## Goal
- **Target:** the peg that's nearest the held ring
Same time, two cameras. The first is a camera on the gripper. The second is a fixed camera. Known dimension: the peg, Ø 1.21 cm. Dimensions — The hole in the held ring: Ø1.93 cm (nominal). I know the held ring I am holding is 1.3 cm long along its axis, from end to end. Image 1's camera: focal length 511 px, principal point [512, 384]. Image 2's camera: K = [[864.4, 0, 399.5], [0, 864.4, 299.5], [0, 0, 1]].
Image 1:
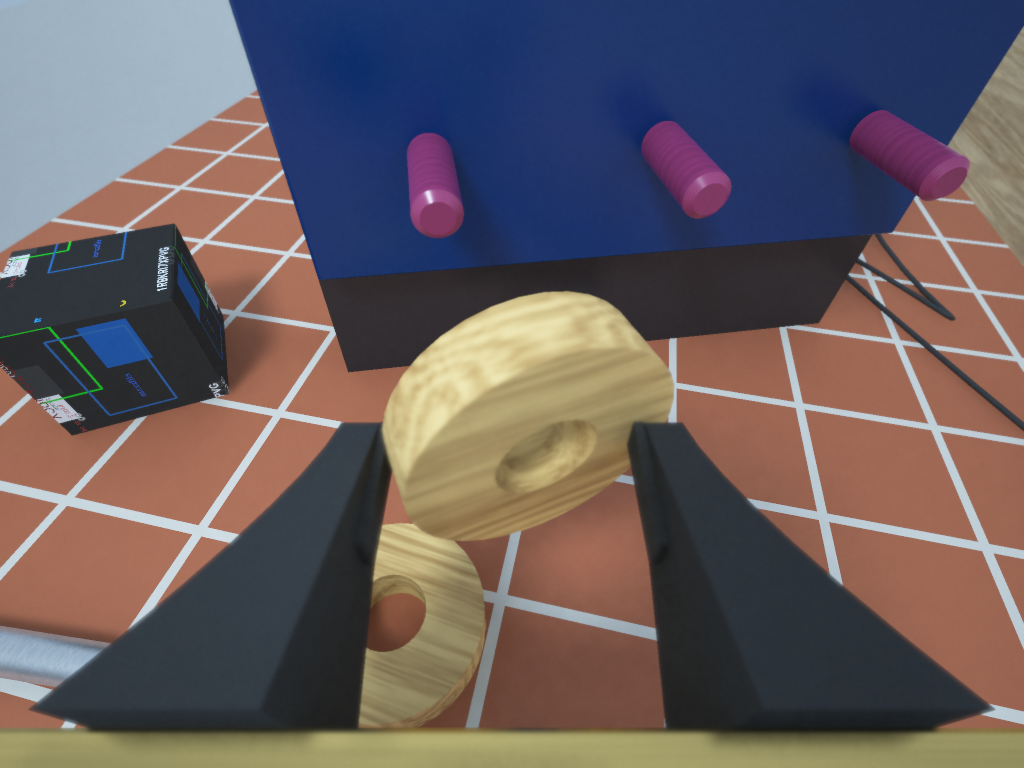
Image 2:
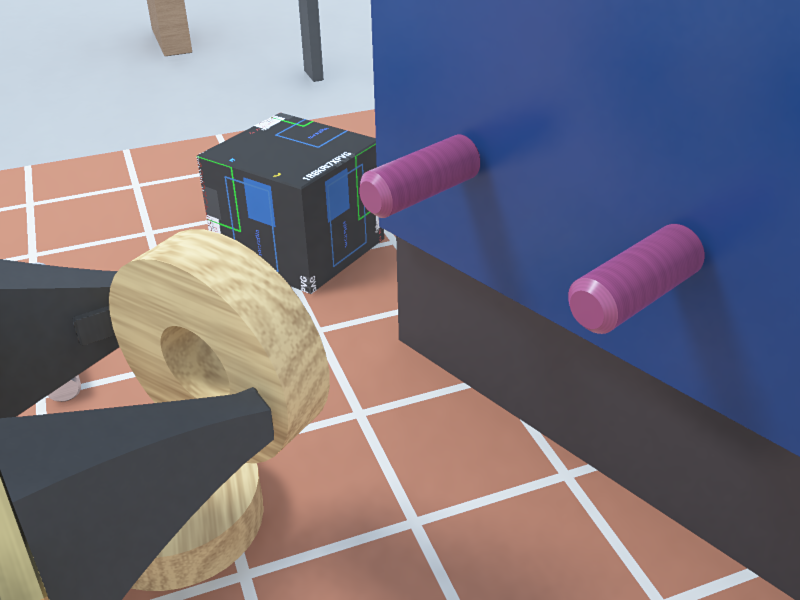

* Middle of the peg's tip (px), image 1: [438, 218]
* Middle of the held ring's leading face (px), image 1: [515, 401]
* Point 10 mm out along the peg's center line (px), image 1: [441, 243]
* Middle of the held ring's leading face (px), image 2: [239, 332]
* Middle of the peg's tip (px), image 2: [370, 197]
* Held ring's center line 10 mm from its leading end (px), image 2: [206, 357]
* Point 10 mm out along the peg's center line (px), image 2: [338, 211]
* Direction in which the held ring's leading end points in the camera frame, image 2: [0.56, -0.49, 0.67]
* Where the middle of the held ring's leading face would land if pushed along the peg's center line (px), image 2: [399, 252]
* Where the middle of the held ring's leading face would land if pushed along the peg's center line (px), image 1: [484, 258]
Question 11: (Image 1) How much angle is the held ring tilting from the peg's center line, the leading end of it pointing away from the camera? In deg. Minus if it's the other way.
-2
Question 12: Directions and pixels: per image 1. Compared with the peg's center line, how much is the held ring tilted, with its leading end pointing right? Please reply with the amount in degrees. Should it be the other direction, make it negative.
-14
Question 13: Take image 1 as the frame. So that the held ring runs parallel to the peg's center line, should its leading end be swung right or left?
Right
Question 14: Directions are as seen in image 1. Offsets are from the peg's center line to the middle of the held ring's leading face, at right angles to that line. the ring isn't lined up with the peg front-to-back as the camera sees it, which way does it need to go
forward, toward the camera
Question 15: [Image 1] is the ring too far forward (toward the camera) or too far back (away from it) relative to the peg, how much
too far back, 12 mm
